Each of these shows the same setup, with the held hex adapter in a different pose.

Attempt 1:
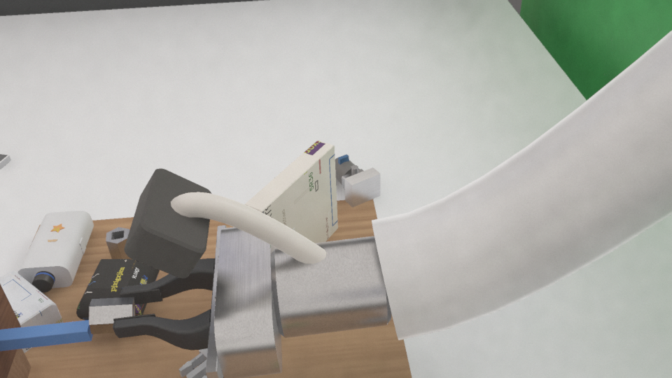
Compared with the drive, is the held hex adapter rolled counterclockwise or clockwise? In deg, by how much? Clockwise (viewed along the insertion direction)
Clockwise, 20°
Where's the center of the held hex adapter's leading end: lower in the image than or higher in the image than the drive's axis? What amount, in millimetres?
Higher, 8.3 mm
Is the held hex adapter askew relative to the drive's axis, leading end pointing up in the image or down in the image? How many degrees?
Up, 3°
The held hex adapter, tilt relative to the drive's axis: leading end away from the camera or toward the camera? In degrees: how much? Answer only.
Toward, 9°
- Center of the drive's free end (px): (90, 330)
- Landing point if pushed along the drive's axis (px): (88, 316)
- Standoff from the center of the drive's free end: 1.9 mm

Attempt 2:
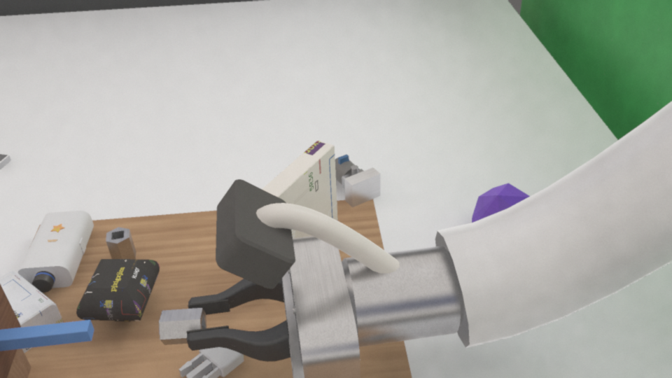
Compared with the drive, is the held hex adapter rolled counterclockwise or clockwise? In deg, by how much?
Clockwise, 8°
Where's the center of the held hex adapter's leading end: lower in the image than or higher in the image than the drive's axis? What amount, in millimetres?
Lower, 3.3 mm
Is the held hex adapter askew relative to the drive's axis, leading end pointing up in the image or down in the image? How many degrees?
Up, 2°
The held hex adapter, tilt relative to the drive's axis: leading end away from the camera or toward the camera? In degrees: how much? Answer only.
Away, 3°
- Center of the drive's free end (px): (90, 330)
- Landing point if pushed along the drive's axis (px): (88, 336)
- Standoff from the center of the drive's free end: 44.7 mm
